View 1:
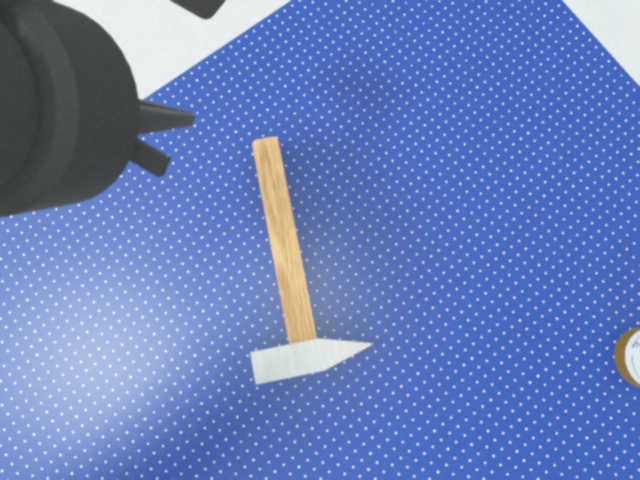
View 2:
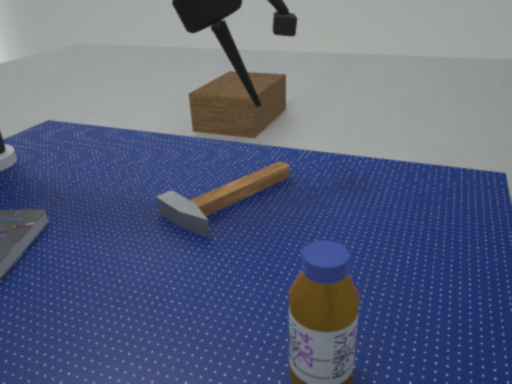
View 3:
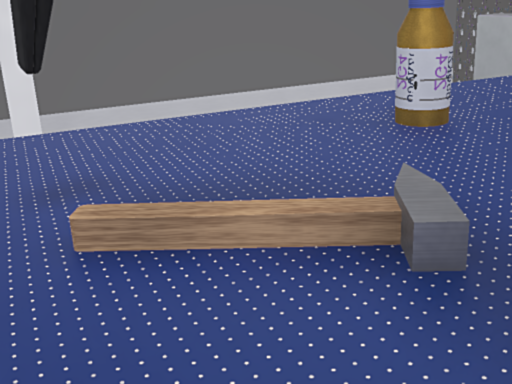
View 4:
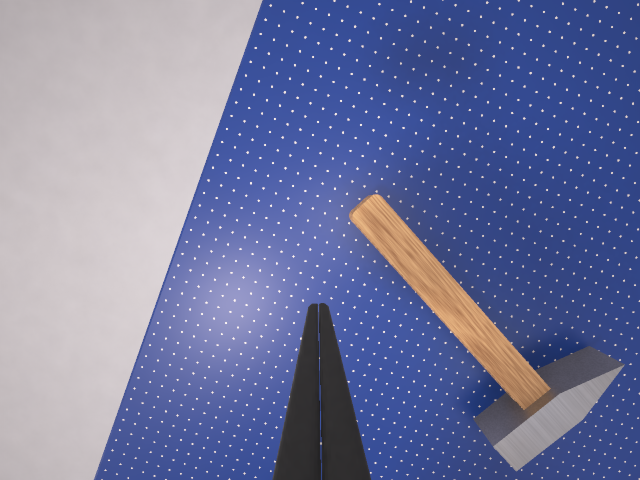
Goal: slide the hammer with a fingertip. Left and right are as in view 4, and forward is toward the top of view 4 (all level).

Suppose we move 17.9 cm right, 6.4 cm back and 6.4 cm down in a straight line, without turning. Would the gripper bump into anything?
No
